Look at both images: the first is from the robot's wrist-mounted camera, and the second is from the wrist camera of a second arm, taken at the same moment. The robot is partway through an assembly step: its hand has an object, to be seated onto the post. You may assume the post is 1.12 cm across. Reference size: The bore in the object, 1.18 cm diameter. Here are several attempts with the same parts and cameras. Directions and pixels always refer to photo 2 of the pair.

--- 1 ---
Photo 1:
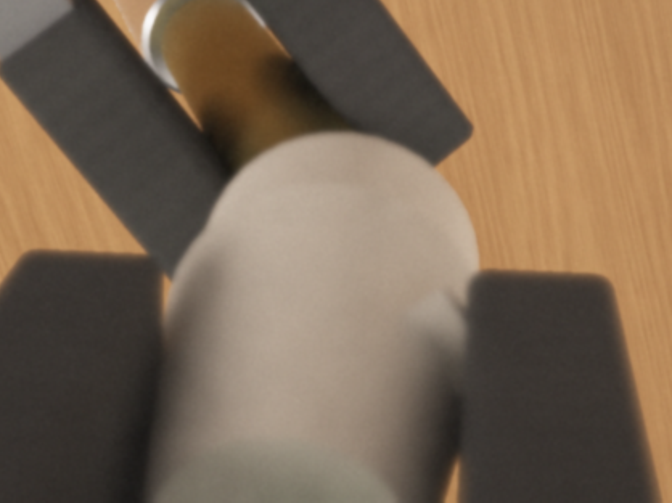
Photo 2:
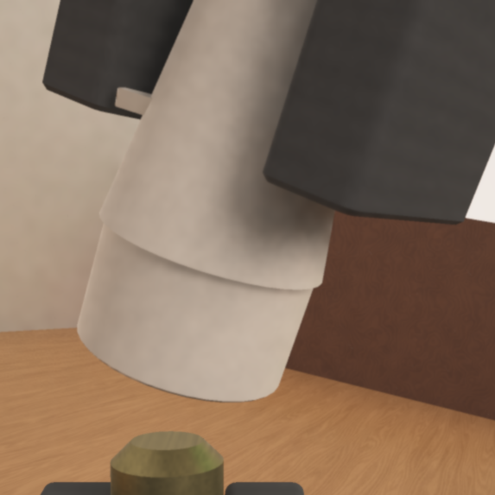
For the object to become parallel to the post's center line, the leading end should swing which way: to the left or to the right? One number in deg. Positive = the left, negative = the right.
-16

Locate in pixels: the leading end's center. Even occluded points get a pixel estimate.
(179, 352)

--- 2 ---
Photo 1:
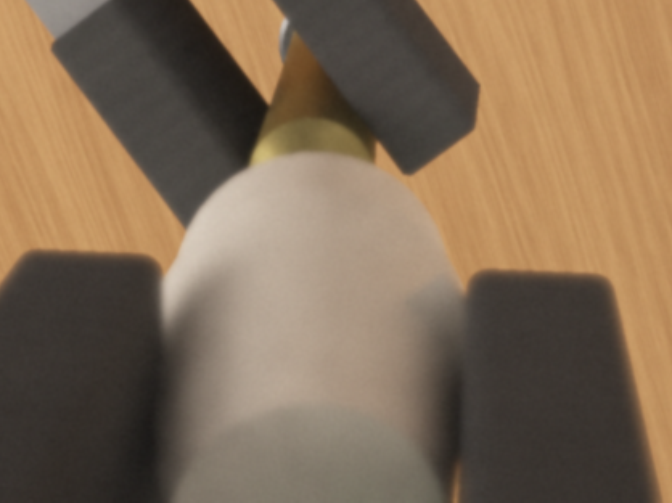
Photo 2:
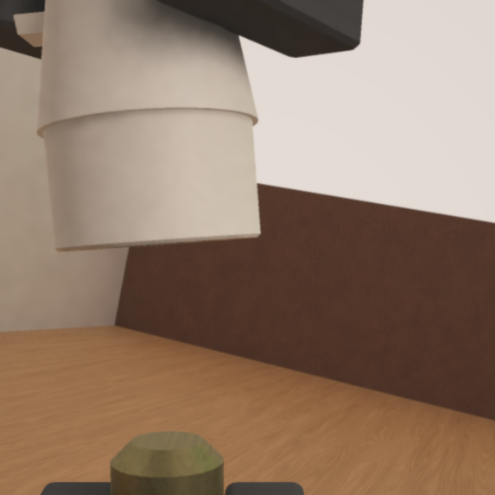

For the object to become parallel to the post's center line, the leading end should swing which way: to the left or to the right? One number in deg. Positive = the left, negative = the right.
+4

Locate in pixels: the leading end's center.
(159, 244)

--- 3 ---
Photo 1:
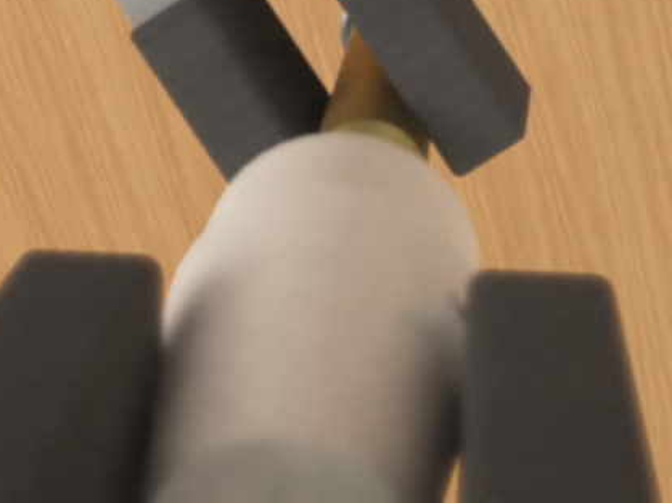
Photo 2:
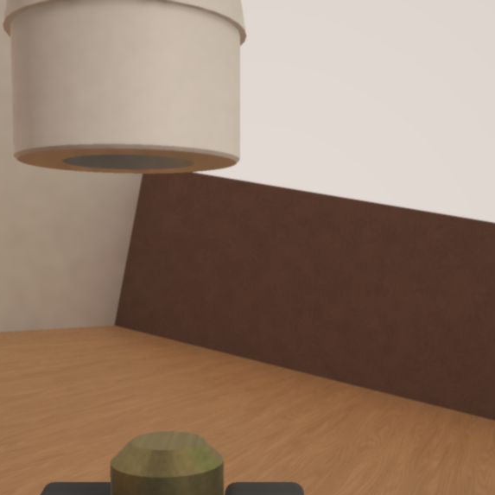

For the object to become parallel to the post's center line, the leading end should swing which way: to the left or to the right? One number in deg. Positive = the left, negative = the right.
0

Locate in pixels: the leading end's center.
(129, 162)

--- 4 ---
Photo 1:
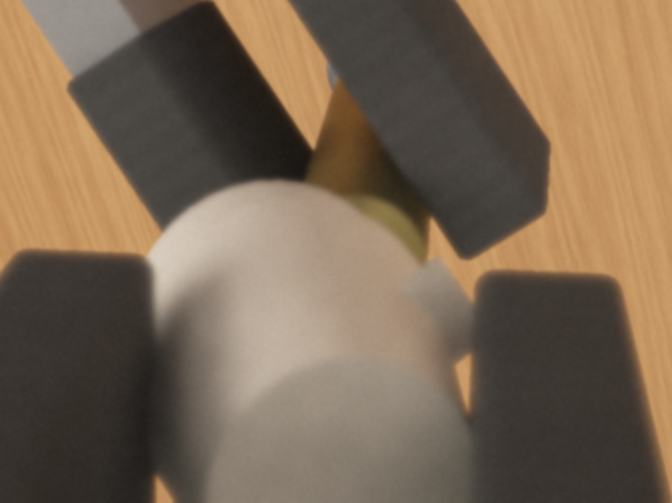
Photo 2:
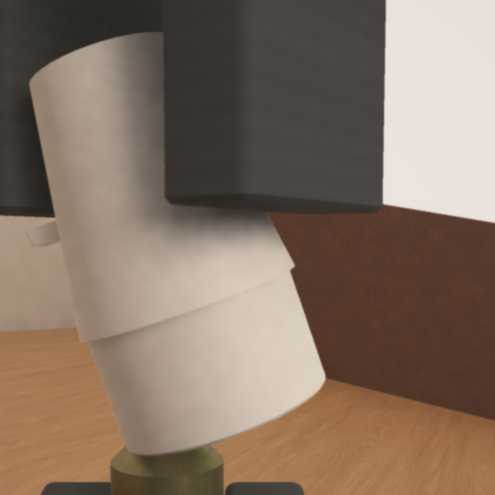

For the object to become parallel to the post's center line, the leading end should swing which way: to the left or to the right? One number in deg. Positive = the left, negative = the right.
+19

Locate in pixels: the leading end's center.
(226, 411)
